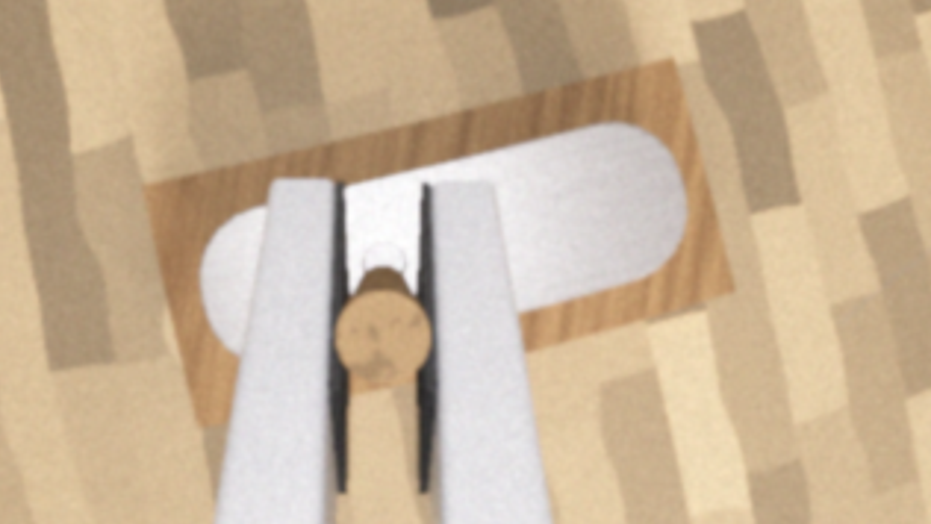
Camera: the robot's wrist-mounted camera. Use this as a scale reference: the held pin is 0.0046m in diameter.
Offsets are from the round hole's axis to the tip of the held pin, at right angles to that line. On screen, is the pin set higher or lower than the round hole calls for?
lower
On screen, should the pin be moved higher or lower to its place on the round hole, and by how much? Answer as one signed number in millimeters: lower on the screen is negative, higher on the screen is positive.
+1.2 mm
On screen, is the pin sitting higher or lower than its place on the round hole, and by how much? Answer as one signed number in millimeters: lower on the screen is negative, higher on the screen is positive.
-1.2 mm
